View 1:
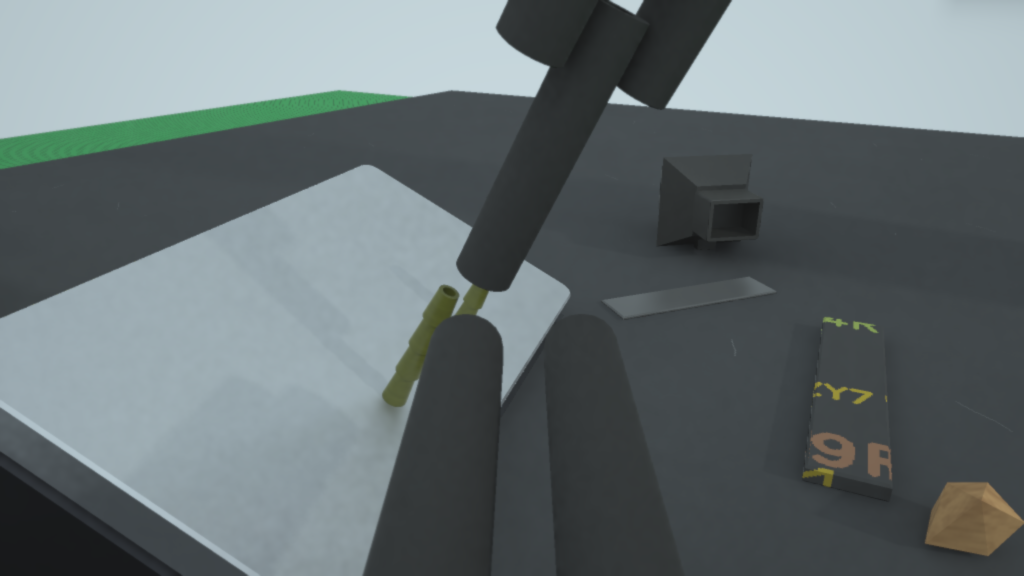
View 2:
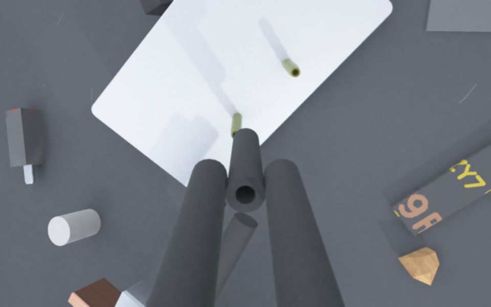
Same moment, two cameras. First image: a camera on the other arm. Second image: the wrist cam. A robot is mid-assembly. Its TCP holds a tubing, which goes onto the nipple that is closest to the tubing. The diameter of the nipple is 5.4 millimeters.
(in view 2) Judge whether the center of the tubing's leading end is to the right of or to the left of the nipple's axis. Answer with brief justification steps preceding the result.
Leading end at (246, 140), nipple at (235, 135)
Gap along the axis ≈ 5.4 mm
Pushed straight on, it lands at (246, 136)
Its miss has a component of 10.4 px to the right
Scale that way ≈ 2.27 px/mm
Offset = 10.4 / 2.27 = 4.6 mm
Answer: Right
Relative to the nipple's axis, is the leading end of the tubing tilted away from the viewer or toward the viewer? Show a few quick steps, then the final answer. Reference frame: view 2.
Leading end at (246, 140)
50 mm back along its center line: (245, 191)
If it were straight, that would be at (246, 197)
The difference has a component of 6.0 px toward the viewer
At about 3.08 px/mm, that's 6.0 / 3.08 = 1.9 mm
Its rear end leans asin(1.9 / 50) = 2° that way, so its leading end points away from the viewer
Answer: Away
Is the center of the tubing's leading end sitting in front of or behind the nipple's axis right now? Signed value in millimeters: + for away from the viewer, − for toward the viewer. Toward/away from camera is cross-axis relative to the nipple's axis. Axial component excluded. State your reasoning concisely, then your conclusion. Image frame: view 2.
View 2: leading end at (246, 140), nipple at (235, 135)
View 1: leading end at (482, 274), nipple at (449, 291)
Let g be the gap along the axis, d the offset away from view 2's camera, and s the offset to the right in view 2
s ≈ 4.6 mm
In view 2 it looks 1.8 mm out along the axis: 0.32 g + 0.95 d - 0.05 s = 1.8
In view 1 it looks 5.7 mm out along the axis: 0.86 g - 0.44 d + 0.25 s = 5.7
Solving: g = 5.4 mm, d = 0.3 mm
Answer: 0.3
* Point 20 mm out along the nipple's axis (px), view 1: (494, 205)
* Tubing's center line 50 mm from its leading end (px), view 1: (610, 22)
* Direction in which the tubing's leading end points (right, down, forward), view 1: [-0.43, 0.79, 0.44]
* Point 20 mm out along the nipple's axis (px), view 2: (234, 151)
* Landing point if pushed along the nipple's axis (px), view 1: (470, 296)
